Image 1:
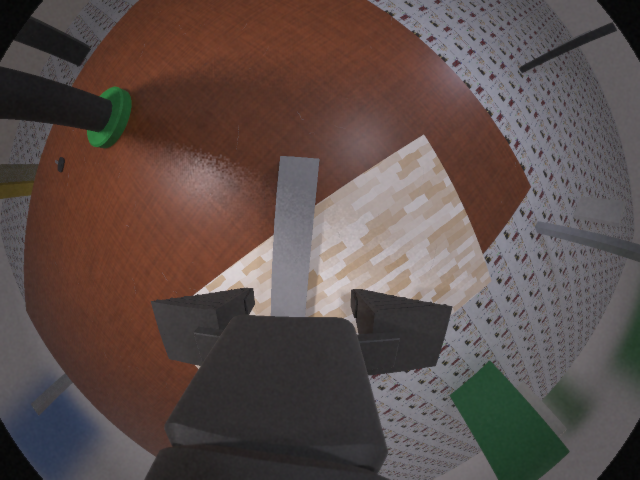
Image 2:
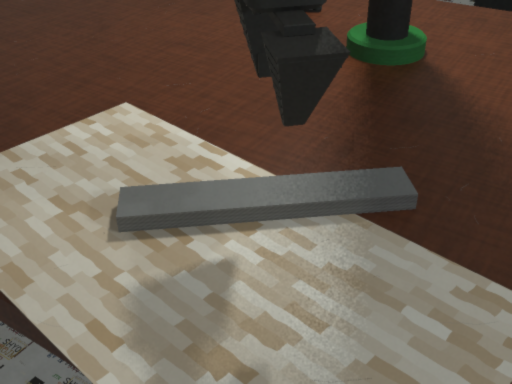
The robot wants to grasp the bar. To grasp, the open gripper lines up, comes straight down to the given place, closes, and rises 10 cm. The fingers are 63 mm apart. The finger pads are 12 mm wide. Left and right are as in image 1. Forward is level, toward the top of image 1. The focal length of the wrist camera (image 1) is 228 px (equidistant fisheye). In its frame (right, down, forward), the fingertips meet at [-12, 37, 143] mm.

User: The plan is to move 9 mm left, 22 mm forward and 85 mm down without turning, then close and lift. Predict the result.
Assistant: It's held firmly, and lifts cleanly.

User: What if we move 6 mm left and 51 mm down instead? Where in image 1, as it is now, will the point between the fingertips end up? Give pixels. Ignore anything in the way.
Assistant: [298, 272]

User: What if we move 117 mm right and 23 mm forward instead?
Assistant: [466, 260]

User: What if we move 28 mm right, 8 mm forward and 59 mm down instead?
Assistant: [337, 260]

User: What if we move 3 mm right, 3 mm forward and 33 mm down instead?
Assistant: [307, 276]

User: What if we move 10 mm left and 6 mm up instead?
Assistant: [285, 301]

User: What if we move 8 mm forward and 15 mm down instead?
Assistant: [303, 277]

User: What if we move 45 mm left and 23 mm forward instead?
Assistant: [232, 262]
